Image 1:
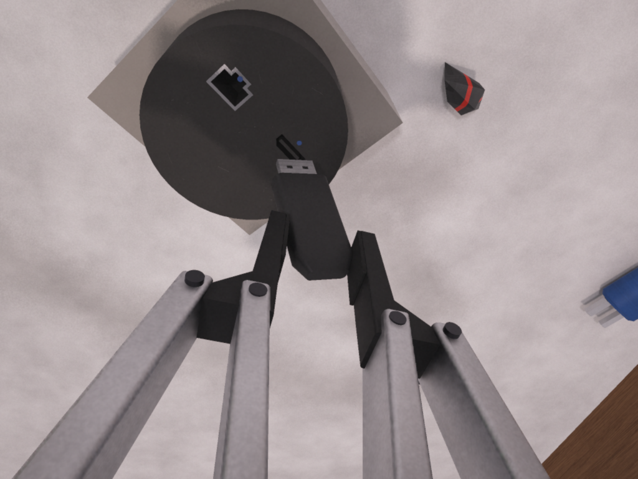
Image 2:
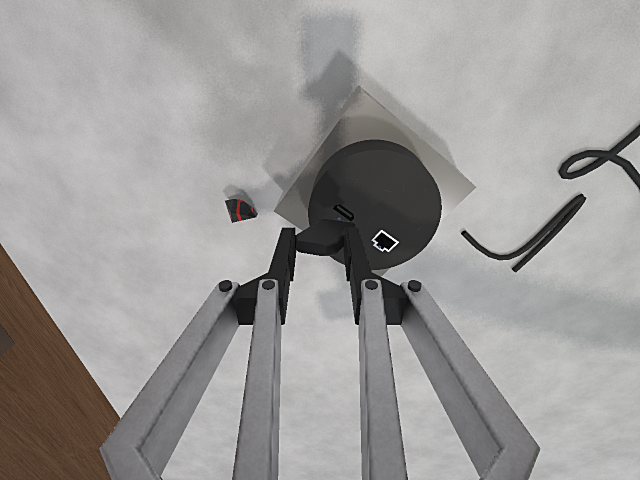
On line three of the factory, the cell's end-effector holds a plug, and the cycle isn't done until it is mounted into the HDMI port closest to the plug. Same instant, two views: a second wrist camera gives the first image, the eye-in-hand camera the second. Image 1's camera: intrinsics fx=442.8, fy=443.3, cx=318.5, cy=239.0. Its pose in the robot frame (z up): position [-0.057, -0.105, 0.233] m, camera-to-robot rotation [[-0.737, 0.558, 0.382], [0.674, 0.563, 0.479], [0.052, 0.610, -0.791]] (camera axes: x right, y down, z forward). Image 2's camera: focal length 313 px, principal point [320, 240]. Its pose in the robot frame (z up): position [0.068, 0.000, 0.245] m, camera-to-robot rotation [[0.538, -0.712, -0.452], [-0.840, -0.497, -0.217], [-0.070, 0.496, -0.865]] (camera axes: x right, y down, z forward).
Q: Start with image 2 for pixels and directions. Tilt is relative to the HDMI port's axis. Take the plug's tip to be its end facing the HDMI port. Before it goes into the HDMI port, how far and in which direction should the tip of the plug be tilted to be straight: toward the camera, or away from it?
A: 14° toward the camera
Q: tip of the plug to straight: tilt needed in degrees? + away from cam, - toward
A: -14°
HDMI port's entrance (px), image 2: [344, 212]
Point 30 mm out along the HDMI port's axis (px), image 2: [344, 235]
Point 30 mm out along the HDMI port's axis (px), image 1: [289, 188]
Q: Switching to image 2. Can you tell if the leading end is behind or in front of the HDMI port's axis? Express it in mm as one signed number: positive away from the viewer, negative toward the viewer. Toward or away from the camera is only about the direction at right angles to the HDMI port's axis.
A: 1
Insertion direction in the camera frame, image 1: [-0.05, -0.61, 0.79]
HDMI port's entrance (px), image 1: [289, 150]
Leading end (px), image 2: [342, 224]
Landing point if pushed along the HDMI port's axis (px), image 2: [342, 214]
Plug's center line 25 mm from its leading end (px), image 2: [328, 234]
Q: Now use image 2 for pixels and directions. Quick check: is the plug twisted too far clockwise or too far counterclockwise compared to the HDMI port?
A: counterclockwise
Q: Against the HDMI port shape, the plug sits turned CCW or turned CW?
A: CCW
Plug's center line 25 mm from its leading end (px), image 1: [308, 213]
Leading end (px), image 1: [293, 163]
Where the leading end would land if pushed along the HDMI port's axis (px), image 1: [293, 148]
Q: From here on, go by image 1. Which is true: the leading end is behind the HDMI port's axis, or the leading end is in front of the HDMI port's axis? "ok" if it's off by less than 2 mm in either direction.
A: ok
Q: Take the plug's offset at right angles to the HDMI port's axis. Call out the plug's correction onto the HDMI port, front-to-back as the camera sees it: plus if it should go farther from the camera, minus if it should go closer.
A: +1 mm
